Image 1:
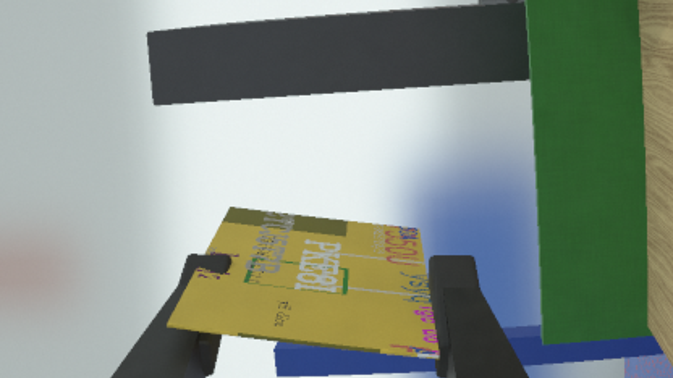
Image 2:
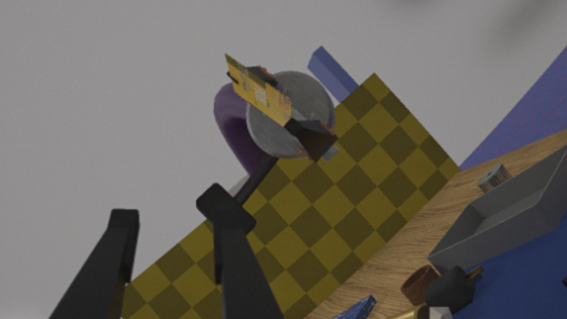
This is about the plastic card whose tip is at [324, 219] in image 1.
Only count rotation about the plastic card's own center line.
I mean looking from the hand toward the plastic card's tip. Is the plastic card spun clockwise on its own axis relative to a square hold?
Yes
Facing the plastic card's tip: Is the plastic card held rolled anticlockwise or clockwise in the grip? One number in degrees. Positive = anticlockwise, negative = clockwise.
7
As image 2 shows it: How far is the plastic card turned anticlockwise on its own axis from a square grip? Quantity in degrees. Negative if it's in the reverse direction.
7
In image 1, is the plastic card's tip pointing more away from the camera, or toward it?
Away
